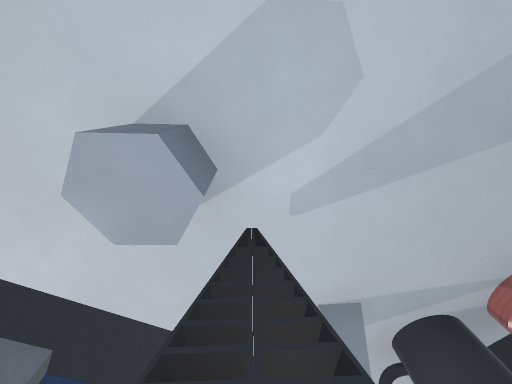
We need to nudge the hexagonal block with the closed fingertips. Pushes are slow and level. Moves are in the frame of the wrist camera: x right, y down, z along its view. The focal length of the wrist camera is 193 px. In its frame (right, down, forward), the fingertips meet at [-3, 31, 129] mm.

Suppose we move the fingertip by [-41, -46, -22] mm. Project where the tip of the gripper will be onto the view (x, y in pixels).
[176, 164]

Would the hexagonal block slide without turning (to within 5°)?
No

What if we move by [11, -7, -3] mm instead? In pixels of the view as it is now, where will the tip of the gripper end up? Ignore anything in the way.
[268, 227]

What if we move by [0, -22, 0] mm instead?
[251, 205]

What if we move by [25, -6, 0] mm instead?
[288, 228]

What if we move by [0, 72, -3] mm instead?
[251, 350]

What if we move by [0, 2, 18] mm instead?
[252, 235]

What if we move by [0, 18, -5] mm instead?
[251, 267]
